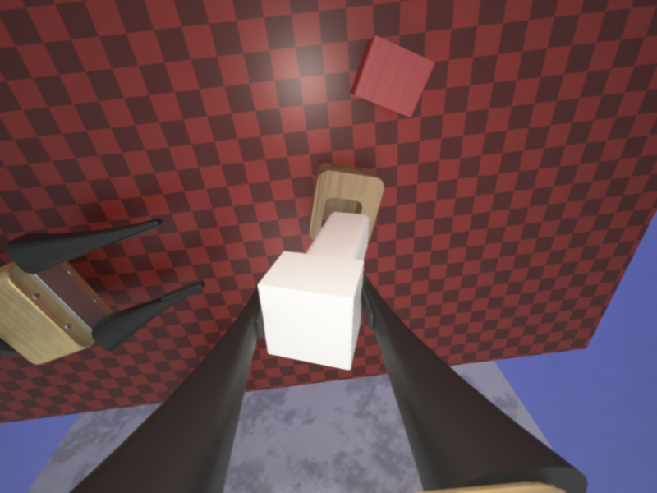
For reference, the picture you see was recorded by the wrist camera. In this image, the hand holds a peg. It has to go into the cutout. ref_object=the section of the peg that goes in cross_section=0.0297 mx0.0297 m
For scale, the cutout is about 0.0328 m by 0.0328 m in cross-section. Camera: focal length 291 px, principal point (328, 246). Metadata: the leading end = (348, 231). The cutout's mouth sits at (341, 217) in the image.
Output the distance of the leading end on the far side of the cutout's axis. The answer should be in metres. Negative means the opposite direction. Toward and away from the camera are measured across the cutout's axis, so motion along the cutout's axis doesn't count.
-0.005
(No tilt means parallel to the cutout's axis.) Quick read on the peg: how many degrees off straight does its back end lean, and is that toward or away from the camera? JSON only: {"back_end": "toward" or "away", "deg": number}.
{"back_end": "toward", "deg": 7}
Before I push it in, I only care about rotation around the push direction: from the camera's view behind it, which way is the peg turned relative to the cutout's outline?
Counterclockwise
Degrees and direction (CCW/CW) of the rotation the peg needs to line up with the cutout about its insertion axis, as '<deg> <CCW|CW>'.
10 CW
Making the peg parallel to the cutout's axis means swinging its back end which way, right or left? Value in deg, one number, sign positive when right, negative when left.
17
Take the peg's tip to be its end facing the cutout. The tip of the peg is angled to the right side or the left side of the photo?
It is angled to the right side.
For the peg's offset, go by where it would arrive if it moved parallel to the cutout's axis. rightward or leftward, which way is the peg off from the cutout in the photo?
rightward
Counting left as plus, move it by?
2 mm
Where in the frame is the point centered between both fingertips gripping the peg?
(313, 282)
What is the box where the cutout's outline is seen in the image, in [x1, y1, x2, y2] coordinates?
[320, 196, 363, 235]
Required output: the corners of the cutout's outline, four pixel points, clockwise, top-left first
(326, 196), (363, 202), (355, 235), (320, 231)
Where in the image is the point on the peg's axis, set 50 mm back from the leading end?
(333, 265)
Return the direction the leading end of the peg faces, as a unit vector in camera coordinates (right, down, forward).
[0.24, -0.46, 0.85]
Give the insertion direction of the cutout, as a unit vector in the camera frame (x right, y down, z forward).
[-0.07, -0.50, 0.86]
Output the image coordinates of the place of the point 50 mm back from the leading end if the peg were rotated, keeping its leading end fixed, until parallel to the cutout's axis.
(359, 269)
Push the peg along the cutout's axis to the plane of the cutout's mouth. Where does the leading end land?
(342, 210)
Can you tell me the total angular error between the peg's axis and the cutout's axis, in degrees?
18°
